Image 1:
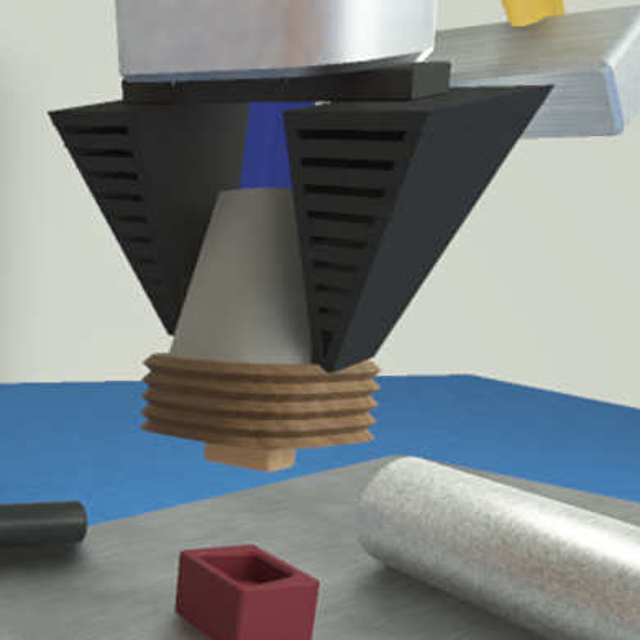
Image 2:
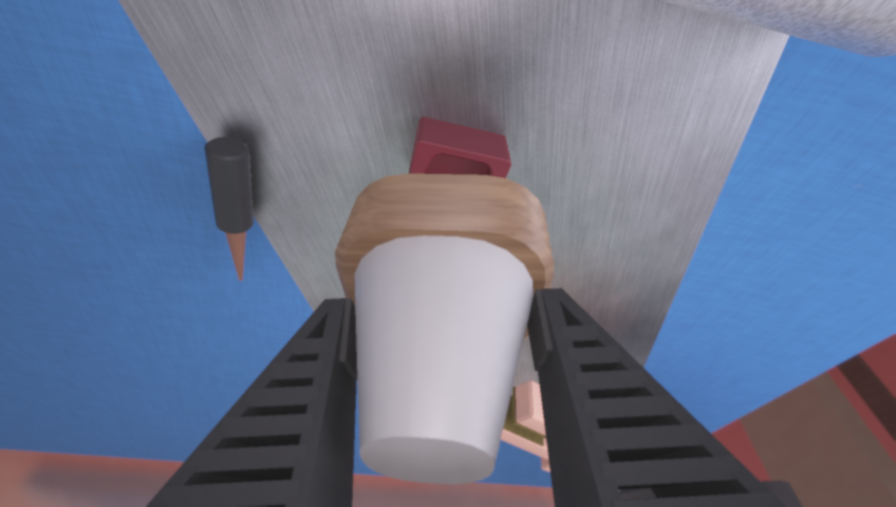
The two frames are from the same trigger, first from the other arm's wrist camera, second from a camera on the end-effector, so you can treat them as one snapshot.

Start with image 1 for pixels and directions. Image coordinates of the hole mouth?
(247, 565)
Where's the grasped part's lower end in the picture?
(252, 463)
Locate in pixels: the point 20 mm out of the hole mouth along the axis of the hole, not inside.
(255, 494)
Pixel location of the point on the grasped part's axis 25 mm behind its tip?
(259, 367)
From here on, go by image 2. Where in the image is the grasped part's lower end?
(450, 231)
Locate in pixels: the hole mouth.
(456, 180)
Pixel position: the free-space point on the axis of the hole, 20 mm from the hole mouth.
(457, 215)
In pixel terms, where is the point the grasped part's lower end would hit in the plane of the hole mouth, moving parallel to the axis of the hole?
(449, 180)
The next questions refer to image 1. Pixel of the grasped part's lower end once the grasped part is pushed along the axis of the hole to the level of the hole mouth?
(241, 562)
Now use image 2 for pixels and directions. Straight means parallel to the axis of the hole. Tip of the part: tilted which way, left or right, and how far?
3.7° to the right
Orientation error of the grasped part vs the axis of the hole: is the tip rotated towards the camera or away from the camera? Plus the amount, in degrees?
1.1 degrees away
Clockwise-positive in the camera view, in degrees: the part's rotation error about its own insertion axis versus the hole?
-15.0°
